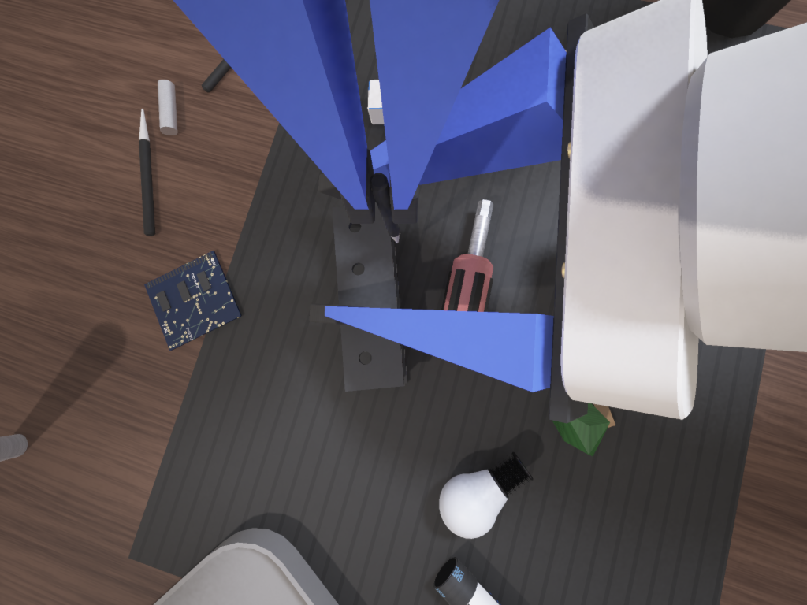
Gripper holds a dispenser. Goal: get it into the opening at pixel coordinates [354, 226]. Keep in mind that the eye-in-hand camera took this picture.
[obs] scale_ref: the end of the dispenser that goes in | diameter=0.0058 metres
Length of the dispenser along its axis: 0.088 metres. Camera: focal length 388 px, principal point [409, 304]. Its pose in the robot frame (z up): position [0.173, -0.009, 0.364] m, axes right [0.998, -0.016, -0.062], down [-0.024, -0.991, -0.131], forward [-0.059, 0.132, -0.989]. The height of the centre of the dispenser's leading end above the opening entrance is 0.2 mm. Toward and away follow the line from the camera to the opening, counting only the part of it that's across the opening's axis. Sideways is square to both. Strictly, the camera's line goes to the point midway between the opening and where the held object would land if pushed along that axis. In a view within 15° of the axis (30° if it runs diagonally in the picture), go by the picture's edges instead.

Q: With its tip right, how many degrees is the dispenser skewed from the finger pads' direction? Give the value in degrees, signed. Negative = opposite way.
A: 2
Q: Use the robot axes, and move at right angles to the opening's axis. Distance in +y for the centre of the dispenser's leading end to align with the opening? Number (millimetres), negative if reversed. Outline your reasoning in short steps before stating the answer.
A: Move right ≈ -17.6 mm, along [0.91, 0.41, 0.00]
Move away from the camera ≈ 18.5 mm, along [-0.41, 0.91, 0.00]
y: -17.6 × 0.41 + 18.5 × 0.91 = 9.6 mm
So: 9.6
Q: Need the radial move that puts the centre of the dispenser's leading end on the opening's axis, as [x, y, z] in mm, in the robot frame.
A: [-23.6, 9.7, 0.0]
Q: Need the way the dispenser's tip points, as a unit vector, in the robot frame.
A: [-0.02, 0.07, -1.00]
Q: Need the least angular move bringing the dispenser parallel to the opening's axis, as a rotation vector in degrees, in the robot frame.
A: [-4, -1, 0]
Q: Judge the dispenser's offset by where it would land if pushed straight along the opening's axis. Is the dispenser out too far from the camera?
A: No
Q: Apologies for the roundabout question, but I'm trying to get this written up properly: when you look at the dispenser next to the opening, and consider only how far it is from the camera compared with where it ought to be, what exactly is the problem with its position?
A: It's too close to the camera
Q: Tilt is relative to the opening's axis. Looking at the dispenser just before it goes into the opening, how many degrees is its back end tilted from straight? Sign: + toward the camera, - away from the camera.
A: +4°
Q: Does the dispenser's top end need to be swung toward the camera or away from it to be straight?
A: The top end needs to be swung away from the camera.
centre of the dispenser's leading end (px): [397, 241]
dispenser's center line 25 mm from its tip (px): [393, 230]
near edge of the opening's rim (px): [357, 231]
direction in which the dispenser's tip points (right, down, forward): [0.04, 0.06, 1.00]
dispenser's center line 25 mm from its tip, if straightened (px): [392, 226]
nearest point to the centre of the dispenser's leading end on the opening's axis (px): [354, 226]
